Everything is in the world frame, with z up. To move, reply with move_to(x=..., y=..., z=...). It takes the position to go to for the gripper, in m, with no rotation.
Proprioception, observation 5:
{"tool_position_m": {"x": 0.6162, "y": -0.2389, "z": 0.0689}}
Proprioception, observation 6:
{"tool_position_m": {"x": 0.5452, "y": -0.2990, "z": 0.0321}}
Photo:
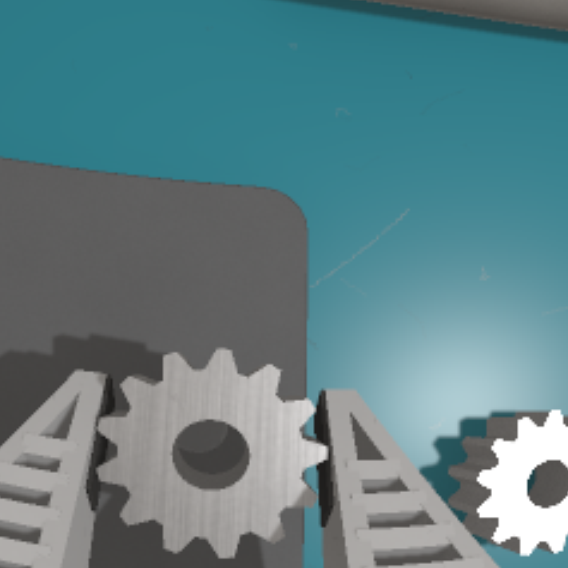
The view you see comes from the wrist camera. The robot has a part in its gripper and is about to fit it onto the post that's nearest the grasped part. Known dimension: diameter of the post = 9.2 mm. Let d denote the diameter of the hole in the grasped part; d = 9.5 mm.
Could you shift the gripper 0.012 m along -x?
move_to(x=0.5332, y=-0.2990, z=0.0321)

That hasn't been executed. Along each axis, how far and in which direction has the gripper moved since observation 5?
{"x": -0.0710, "y": -0.0601, "z": -0.0368}
